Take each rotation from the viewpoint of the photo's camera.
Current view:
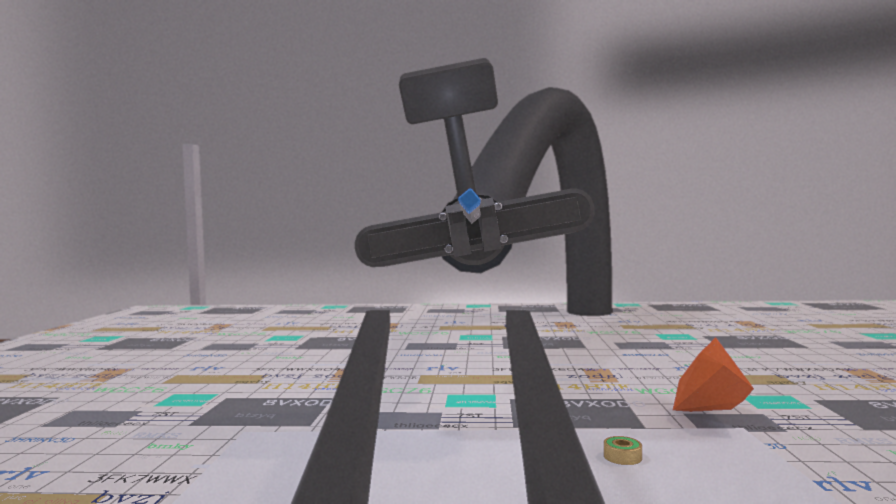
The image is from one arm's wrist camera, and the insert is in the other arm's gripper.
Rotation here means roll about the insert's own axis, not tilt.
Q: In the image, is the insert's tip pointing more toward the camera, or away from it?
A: toward
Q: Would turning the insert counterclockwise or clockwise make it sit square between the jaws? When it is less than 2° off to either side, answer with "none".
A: clockwise
